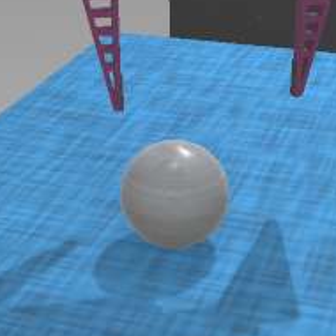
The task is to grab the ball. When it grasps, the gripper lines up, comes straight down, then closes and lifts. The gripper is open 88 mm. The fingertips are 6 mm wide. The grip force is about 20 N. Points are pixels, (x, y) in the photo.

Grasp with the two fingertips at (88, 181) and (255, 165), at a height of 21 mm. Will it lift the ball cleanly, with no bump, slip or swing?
No.
